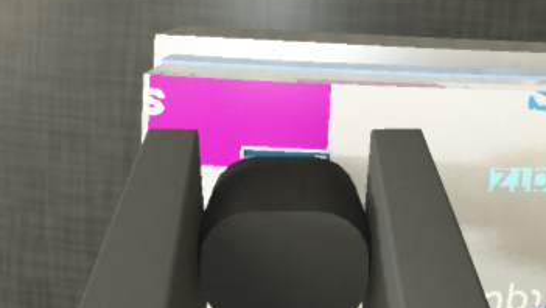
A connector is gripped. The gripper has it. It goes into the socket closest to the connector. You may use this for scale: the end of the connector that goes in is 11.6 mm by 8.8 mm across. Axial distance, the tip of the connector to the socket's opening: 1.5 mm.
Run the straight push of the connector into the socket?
Not yet. Twist the connector 3 deg clockwise, as seen from its rear end. Then guide it straight in.
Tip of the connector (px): (284, 178)
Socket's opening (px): (285, 176)
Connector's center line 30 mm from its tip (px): (284, 249)
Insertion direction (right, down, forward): [-0.02, 0.00, 1.00]
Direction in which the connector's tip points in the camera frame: [0.00, -0.01, 1.00]
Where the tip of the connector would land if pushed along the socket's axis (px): (284, 176)
